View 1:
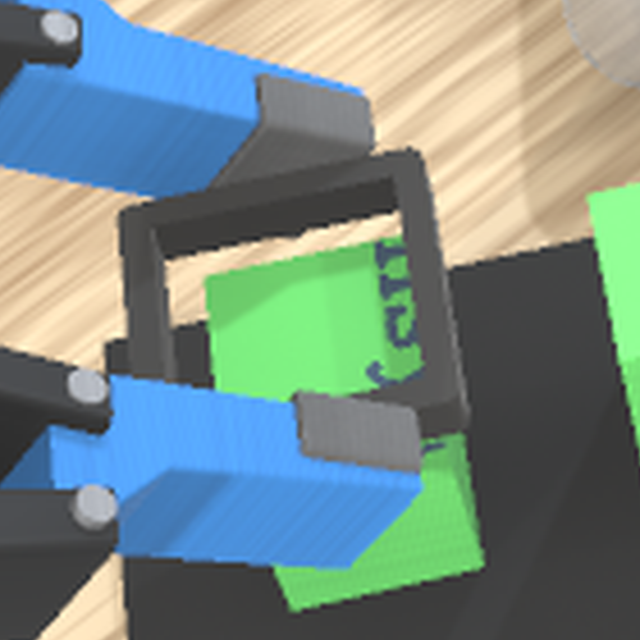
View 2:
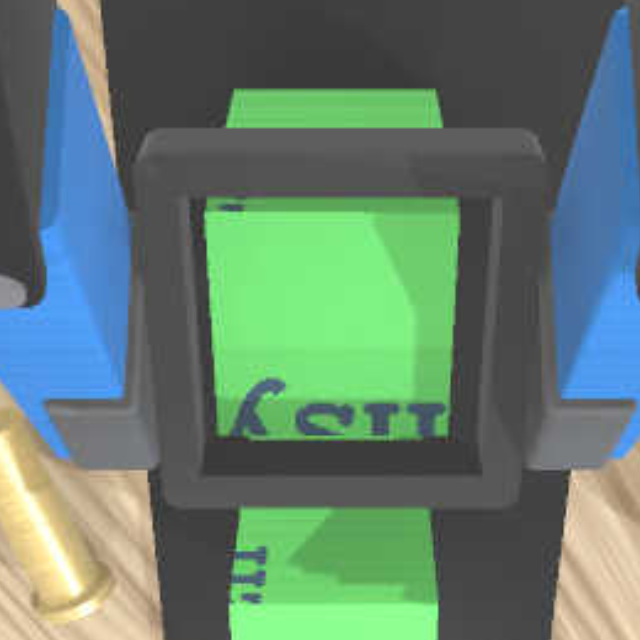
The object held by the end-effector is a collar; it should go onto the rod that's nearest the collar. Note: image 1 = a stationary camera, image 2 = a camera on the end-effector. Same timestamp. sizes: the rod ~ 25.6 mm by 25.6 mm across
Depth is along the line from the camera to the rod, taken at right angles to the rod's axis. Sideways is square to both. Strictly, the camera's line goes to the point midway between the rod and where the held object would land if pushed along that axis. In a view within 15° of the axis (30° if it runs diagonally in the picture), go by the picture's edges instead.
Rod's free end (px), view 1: (315, 338)
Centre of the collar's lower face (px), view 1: (297, 335)
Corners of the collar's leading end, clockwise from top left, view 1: (130, 242), (431, 179), (471, 432), (154, 502)
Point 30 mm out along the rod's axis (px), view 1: (266, 205)
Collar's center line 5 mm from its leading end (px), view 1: (289, 313)
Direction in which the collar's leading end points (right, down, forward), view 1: [0.00, 0.62, 0.79]
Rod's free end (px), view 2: (332, 330)
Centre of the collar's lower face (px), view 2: (341, 312)
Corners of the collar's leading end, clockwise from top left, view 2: (141, 127), (540, 127), (509, 470), (172, 470)
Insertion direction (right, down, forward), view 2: [0.00, -0.59, 0.81]
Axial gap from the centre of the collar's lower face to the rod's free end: 0.2 mm
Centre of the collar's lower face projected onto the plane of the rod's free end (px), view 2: (341, 312)
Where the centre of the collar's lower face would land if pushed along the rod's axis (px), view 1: (298, 336)

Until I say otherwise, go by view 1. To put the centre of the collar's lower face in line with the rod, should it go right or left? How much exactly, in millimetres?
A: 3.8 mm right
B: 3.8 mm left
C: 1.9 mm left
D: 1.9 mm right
D

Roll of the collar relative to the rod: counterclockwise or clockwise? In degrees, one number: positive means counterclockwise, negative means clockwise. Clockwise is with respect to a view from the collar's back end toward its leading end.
0

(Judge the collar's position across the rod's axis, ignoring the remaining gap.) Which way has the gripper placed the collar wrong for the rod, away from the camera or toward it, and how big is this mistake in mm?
Away from the camera, 1.3 mm.

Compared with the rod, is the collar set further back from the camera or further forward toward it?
Further back

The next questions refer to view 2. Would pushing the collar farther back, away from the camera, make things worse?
No

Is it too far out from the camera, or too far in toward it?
Too far in toward the camera, 2.1 mm.
